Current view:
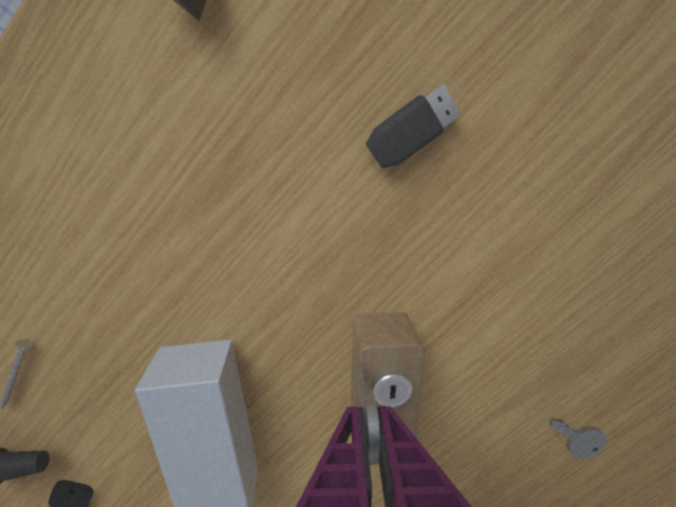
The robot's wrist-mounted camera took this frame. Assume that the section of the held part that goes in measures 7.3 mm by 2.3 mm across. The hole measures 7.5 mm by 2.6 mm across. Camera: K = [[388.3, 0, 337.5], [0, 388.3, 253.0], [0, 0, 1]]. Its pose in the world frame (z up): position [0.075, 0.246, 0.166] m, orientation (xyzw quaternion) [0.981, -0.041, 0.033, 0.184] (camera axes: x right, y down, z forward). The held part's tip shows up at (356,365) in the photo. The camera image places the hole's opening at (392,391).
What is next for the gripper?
Shift the held part 12.2 mm right and 18.4 mm to the far side. Then slide it straight in.

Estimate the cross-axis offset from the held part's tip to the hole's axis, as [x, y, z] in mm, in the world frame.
[15.1, -16.0, 0.0]

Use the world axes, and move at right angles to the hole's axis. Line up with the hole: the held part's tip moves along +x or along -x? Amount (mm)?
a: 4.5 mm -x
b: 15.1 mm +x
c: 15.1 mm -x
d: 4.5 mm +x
b

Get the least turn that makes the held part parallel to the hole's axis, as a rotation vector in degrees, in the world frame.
[0, 0, 0]

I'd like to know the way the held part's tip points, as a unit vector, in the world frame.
[0.00, 0.00, -1.00]

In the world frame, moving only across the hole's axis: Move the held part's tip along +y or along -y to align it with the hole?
-y

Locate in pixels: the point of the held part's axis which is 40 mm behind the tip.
(372,443)

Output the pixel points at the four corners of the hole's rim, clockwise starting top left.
(390,385), (396,384), (395,398), (389,399)

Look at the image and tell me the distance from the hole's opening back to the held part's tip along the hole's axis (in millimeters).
0.2 mm

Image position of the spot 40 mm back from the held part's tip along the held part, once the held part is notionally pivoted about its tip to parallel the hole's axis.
(372,443)

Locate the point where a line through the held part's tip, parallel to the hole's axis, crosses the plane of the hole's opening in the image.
(356,365)

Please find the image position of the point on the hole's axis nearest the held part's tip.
(393,392)
